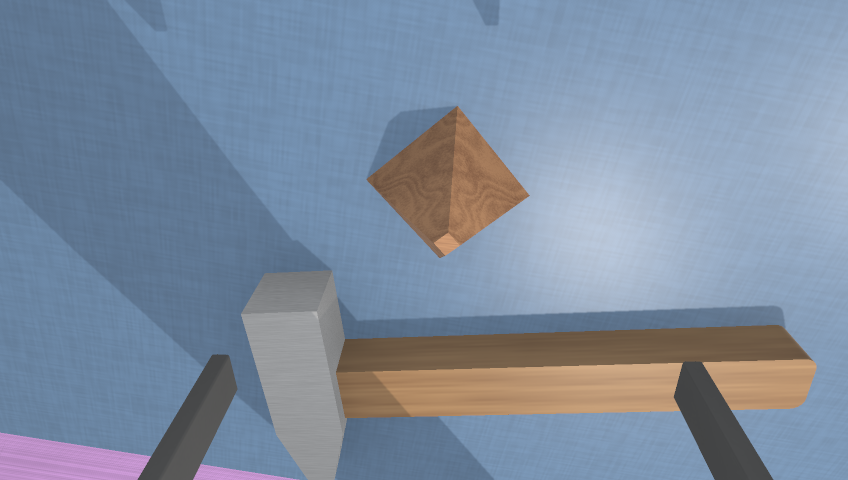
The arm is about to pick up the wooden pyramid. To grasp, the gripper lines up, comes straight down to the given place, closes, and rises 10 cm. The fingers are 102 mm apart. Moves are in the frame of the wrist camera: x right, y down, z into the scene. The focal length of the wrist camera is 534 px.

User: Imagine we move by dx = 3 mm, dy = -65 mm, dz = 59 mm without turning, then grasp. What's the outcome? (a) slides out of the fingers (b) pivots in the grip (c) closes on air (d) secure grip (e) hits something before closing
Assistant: c

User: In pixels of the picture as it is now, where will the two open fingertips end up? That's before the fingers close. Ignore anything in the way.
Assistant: (303, 141) and (602, 139)

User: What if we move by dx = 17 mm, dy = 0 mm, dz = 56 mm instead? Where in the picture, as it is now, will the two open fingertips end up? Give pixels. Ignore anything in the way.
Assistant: (344, 329) and (648, 333)

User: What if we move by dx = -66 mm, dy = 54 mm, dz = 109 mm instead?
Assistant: (171, 432) and (402, 437)
